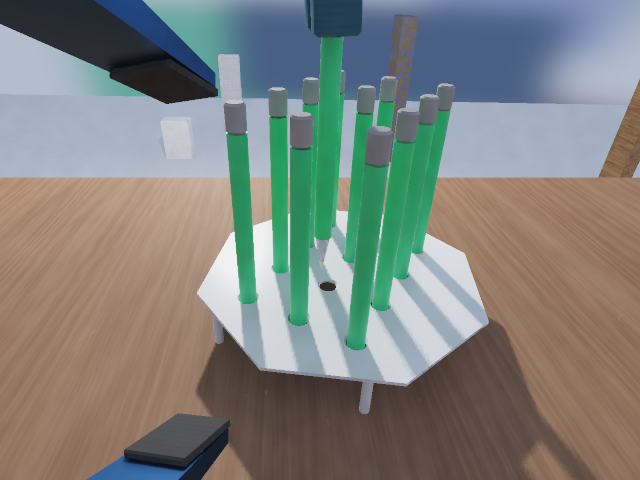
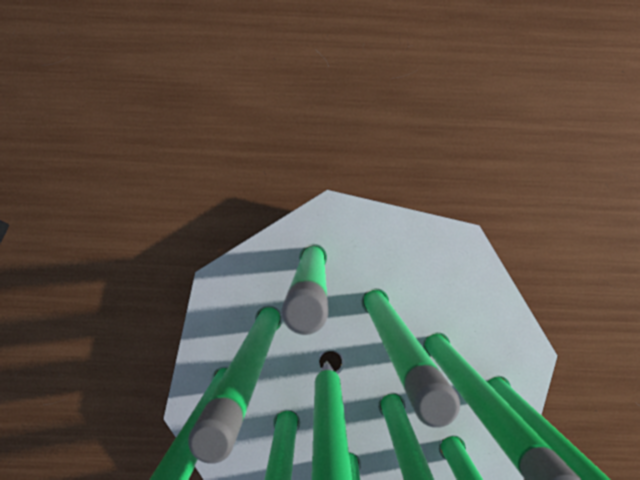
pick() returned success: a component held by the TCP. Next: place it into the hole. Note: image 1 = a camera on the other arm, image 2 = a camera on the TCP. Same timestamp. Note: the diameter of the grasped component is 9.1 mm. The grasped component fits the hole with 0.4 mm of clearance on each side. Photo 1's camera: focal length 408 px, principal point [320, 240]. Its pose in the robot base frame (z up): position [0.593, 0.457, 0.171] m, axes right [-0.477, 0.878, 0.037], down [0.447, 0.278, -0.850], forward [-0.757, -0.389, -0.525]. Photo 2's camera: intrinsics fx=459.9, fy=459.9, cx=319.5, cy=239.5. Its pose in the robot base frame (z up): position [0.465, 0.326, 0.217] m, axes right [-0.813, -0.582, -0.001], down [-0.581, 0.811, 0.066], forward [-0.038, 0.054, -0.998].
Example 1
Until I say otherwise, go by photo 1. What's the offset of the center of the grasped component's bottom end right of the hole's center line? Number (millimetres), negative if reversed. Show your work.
Leading end at [321, 268], hole at [327, 284]
Gap along the axis ≈ 13.0 mm
Pushed straight in, it lands at [320, 287]
Its miss has a component of 7.3 px left
Scale that way ≈ 1.74 px/mm
Offset = 7.3 / 1.74 = 4.2 mm
Answer: -4.2

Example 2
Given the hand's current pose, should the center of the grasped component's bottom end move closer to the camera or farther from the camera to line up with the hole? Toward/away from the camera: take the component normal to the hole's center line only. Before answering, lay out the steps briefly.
Photo 1: leading end at [321, 268], hole at [327, 284]
Photo 2: leading end at [326, 362], hole at [330, 362]
Let g be the gap along the axis, d the offset away from photo 1's camera, and s the offset to the right in photo 1
s ≈ -4.2 mm
In photo 1 it looks 8.7 mm out along the axis: 0.79 g + 0.61 d + 0.01 s = 8.7
In photo 2 it looks -1.5 mm across the axis (right is positive): 0.97 d - 0.23 s = -1.5
Solving: g = 13.0 mm, d = -2.5 mm
Answer: farther

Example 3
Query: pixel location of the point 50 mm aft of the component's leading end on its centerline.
[325, 185]

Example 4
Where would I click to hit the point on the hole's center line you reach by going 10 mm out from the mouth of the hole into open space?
[328, 270]

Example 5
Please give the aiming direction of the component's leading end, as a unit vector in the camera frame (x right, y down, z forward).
[-0.04, 0.85, 0.53]

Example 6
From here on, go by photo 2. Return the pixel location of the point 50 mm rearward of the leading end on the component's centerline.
[329, 419]

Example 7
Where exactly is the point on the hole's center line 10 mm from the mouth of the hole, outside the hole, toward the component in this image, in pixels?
[331, 371]

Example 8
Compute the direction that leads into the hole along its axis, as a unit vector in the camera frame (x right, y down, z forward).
[0.00, -0.07, 1.00]

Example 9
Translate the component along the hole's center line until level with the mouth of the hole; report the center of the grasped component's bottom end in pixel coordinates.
[326, 352]
